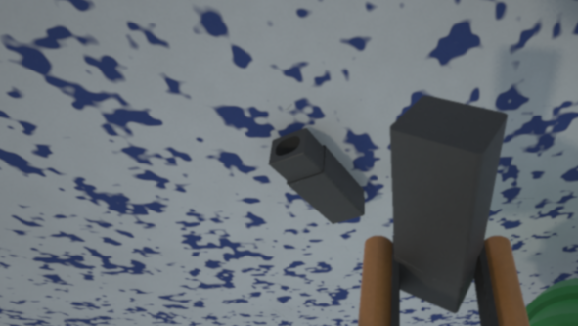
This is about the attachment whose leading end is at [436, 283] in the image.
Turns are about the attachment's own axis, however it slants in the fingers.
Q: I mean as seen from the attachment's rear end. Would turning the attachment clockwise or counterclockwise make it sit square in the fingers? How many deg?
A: Counterclockwise, 28 degrees
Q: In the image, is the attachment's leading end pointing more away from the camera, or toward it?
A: Away
